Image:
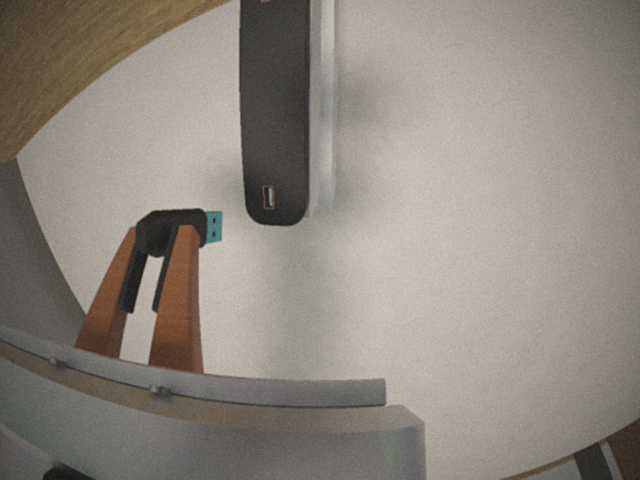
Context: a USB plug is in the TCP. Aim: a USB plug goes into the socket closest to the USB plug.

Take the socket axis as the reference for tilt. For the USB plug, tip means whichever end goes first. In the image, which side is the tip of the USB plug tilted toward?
Right

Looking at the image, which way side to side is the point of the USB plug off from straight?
Right

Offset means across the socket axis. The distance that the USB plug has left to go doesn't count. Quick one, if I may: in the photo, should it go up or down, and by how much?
Down, 2.1 mm

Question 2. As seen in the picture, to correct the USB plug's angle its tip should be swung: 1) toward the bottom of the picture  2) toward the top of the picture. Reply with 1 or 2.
2

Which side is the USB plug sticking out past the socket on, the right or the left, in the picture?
left

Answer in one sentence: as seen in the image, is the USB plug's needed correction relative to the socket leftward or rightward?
Its needed correction is rightward.

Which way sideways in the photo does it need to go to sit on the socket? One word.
right
